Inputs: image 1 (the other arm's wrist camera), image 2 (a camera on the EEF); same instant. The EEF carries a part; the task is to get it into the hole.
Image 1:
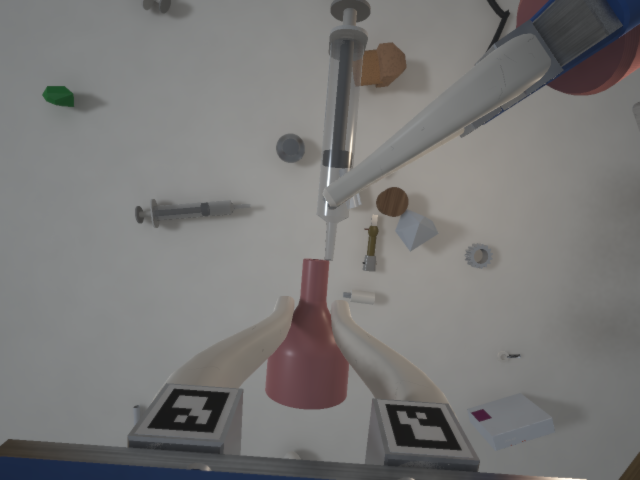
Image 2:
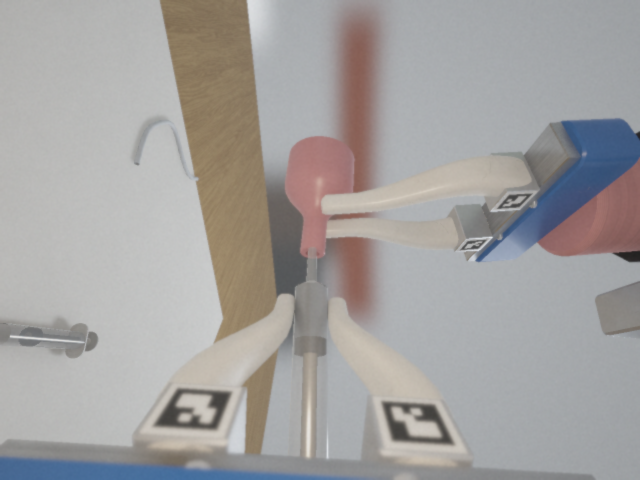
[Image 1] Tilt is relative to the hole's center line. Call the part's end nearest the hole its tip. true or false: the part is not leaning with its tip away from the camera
false

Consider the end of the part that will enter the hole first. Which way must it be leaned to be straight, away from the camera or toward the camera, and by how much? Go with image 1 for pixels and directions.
Toward the camera, 4°

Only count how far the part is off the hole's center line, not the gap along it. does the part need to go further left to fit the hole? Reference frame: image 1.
yes

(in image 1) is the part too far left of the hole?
no
